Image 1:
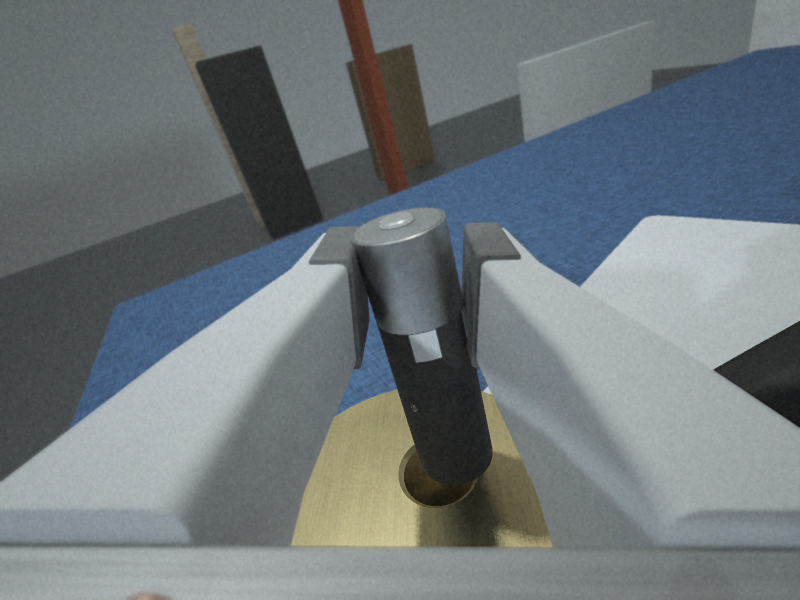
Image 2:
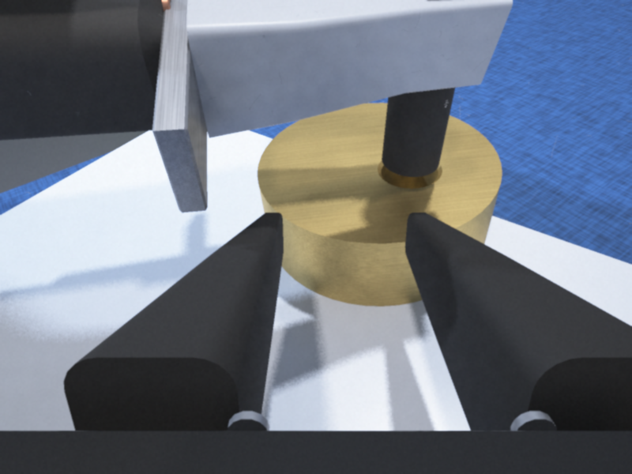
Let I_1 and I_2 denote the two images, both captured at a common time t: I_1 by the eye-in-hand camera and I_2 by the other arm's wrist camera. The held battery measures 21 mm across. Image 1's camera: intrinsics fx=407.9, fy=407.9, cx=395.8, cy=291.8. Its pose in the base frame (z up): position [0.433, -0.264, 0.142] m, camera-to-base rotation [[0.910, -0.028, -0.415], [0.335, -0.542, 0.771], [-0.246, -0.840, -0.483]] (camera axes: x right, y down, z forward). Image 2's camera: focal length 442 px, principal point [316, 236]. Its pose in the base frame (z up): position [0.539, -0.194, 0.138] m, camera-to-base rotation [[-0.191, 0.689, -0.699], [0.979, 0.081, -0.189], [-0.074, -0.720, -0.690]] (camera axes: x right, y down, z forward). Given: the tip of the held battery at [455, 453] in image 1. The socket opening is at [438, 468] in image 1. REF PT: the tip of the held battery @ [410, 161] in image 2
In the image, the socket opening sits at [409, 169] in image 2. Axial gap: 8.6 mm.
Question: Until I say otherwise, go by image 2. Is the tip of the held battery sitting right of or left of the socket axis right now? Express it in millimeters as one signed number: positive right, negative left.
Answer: -0.1
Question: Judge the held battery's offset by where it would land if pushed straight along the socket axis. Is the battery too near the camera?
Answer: Yes
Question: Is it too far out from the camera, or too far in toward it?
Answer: Too far in toward the camera, 7.1 mm.
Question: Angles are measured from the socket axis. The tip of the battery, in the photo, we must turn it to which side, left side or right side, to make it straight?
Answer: right
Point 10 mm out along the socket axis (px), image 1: [431, 446]
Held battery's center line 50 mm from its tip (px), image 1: [417, 304]
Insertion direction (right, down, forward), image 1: [0.25, 0.84, 0.48]
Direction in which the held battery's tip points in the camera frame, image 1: [0.24, 0.87, 0.43]
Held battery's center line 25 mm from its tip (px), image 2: [420, 97]
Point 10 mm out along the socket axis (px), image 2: [411, 147]
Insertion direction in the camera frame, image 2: [0.07, 0.72, 0.69]
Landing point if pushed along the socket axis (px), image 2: [408, 179]
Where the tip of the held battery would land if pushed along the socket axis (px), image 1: [460, 472]
